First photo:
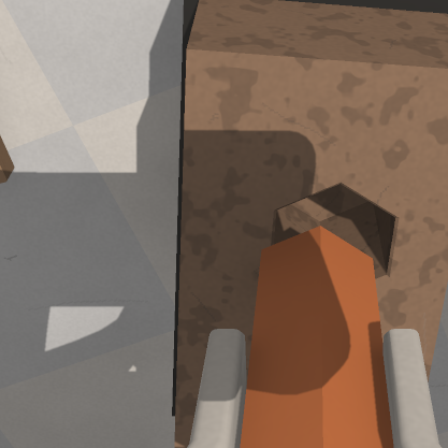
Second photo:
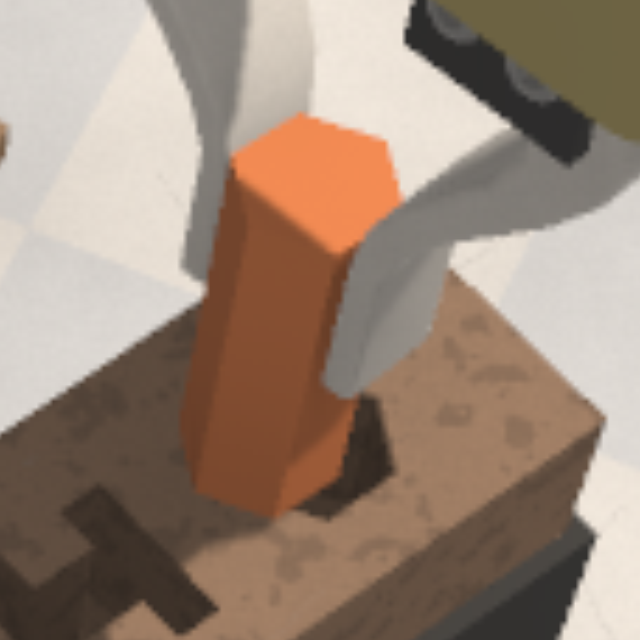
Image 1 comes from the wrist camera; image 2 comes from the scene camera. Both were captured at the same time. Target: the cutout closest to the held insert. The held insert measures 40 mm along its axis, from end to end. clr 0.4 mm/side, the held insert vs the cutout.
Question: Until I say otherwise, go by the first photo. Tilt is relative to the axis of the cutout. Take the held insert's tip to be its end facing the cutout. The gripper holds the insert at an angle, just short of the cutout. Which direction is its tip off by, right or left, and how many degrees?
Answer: Right, 2 degrees

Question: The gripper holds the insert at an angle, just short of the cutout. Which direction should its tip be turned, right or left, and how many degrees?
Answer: Left, 2 degrees

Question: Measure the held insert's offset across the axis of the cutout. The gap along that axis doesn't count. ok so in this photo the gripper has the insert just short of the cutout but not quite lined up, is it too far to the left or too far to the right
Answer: too far to the left

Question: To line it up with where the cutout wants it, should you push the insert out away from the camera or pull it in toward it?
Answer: Pull in

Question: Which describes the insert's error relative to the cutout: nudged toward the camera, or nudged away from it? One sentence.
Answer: It's nudged away from the camera.

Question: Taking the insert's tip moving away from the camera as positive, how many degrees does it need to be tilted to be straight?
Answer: -4°
